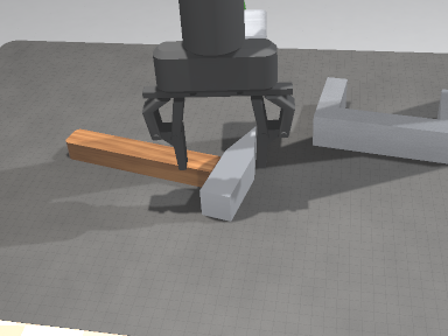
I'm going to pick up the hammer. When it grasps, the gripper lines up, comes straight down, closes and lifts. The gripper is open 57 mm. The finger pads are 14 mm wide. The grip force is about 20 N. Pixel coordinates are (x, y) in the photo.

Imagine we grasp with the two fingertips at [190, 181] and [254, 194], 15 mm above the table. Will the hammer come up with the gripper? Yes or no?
Yes
